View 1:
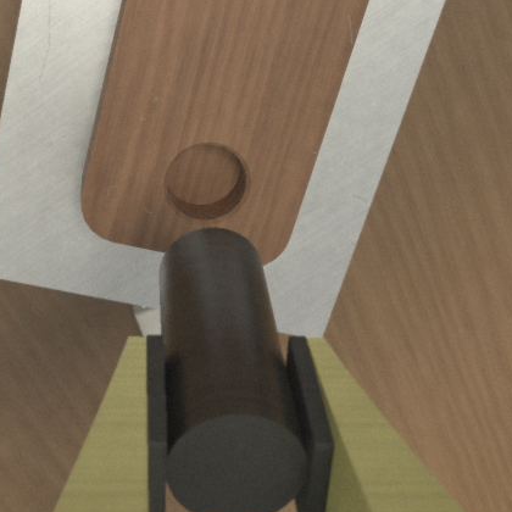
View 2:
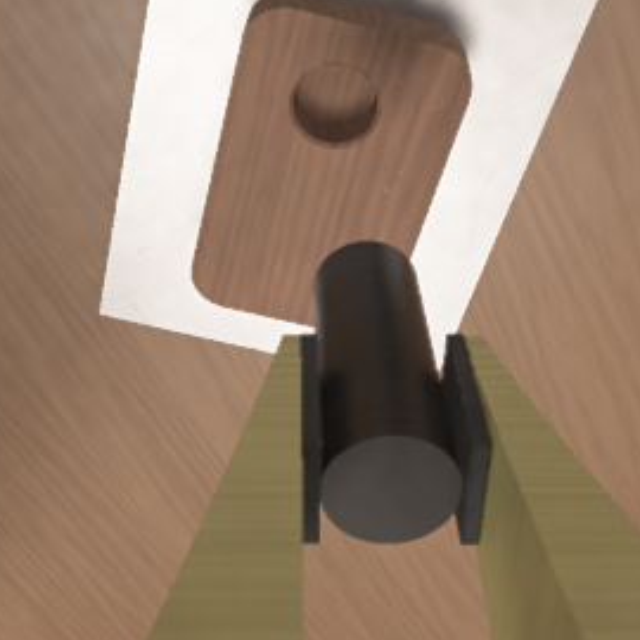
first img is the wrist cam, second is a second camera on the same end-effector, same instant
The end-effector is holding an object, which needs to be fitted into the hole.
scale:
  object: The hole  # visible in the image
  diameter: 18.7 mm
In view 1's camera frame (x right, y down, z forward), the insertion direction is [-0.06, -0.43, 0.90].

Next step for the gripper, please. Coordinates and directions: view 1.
Swing the object's back end 4.3 deg to the right and 3.1 deg nearer to the camera, pivoting on its leading end. Move the object 4.6 mm to the right and 7.6 mm further from the camera. Then slide it straight in.
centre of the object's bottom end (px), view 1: (211, 273)
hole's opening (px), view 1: (207, 184)
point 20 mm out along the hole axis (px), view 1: (218, 216)
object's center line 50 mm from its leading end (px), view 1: (235, 466)
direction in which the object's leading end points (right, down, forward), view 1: [0.00, -0.50, 0.87]
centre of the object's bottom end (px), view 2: (365, 287)
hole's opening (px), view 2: (335, 106)
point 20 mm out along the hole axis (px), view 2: (332, 147)
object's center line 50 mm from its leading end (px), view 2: (390, 487)
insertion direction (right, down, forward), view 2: [0.05, -0.56, 0.83]
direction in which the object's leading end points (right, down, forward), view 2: [0.00, -0.50, 0.87]
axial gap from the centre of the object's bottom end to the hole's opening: 61.0 mm
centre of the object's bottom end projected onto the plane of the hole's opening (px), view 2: (364, 131)
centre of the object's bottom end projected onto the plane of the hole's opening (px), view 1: (179, 161)
